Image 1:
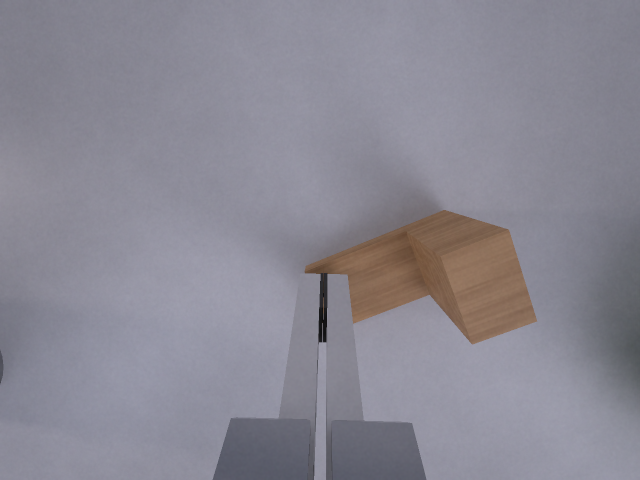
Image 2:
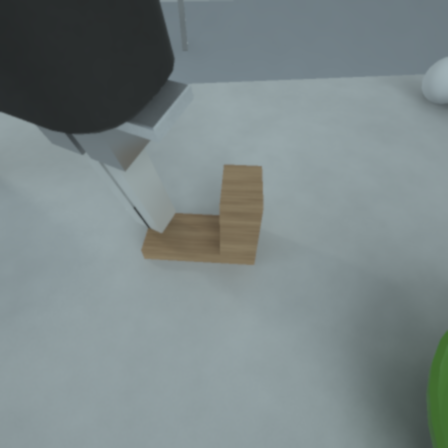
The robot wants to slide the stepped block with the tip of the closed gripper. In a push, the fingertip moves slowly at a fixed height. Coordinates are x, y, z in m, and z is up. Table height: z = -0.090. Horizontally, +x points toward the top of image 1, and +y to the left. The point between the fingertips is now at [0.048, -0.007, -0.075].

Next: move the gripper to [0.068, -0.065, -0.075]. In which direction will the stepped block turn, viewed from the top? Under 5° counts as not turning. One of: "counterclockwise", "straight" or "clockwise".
clockwise
